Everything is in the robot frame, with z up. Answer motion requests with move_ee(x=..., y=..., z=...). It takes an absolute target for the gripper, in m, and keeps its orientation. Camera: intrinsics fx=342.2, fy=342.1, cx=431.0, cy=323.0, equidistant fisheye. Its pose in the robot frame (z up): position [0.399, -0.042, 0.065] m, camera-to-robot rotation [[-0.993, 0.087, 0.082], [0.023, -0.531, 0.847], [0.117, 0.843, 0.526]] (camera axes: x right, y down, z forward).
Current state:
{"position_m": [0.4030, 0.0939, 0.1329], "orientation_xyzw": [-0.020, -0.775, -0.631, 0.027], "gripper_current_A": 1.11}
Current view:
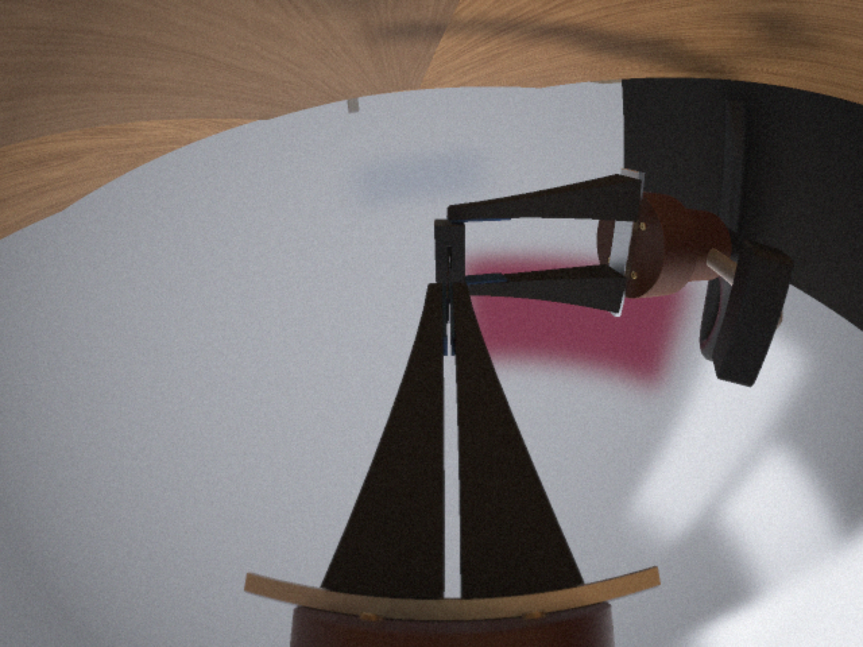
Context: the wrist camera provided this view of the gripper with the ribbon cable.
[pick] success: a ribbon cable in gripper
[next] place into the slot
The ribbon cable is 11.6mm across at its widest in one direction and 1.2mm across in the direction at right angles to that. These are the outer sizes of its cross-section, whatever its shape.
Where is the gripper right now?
[0.4030, 0.0939, 0.1329]

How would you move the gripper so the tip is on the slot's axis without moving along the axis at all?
move_ee(x=0.4026, y=0.0940, z=0.1301)
